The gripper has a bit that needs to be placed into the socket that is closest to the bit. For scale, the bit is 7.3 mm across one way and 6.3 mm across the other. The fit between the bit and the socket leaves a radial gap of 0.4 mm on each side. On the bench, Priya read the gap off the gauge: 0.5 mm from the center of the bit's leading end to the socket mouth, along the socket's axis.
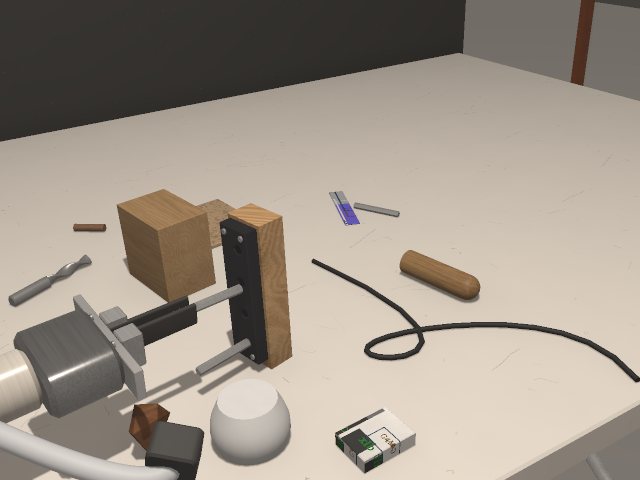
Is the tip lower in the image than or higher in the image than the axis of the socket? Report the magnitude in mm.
lower, 4.0 mm
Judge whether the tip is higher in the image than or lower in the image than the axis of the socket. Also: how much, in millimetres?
lower, 4.0 mm
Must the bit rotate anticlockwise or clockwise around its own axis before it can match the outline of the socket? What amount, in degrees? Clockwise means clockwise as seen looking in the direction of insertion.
Unclear from this view: probably between 17.0° clockwise and 30.0° anticlockwise. A closer look or another angle would help.
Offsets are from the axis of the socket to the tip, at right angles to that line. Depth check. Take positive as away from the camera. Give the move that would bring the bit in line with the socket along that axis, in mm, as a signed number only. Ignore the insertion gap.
-3.0
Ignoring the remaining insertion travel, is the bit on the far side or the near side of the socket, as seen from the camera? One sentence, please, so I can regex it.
It is on the far side.
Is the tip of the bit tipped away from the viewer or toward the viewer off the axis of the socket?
toward
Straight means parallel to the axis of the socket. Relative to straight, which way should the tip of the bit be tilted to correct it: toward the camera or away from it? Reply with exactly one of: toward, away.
away
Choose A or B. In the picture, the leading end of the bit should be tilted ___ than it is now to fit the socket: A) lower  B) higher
B
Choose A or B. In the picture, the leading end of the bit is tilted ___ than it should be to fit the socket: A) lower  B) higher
A
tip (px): (240, 288)
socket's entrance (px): (240, 282)
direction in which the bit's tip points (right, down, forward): [0.78, -0.32, 0.54]
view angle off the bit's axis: 64.9°
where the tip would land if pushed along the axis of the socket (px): (241, 288)
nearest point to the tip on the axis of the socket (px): (240, 282)
